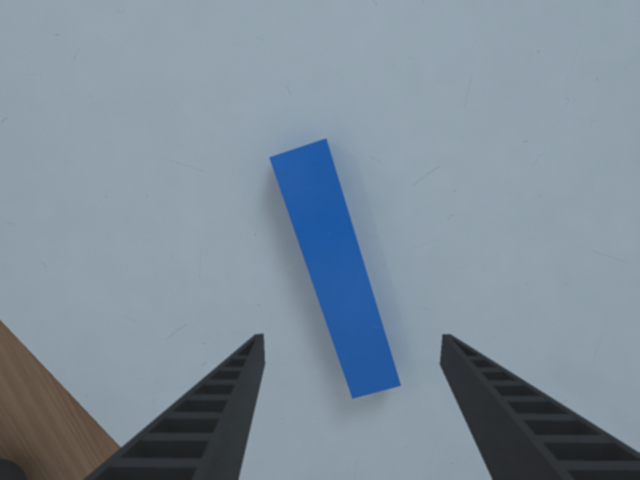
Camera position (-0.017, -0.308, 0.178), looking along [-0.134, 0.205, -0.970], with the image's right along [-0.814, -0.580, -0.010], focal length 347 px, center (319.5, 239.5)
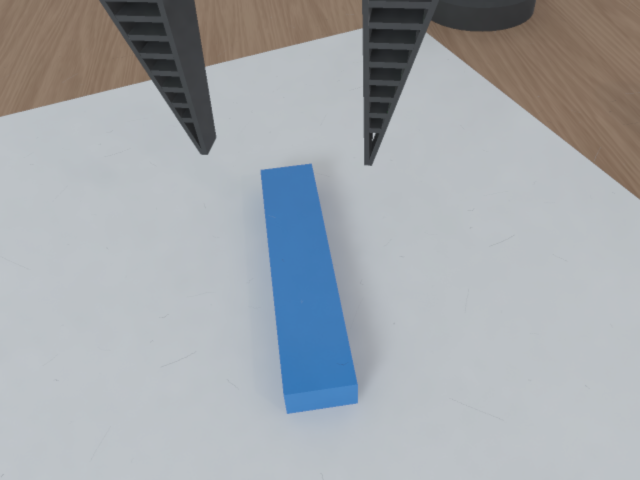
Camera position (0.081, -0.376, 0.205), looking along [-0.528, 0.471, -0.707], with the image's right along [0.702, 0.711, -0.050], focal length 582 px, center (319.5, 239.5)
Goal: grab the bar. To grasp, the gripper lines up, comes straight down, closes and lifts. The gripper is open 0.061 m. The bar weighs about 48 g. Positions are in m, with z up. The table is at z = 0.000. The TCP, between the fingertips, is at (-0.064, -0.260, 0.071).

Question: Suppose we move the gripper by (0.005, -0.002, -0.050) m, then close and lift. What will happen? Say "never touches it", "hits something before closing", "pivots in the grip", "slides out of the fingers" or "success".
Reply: never touches it

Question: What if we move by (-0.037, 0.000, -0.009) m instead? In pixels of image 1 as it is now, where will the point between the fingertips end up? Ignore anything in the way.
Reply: (426, 385)

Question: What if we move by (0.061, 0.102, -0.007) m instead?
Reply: (77, 442)
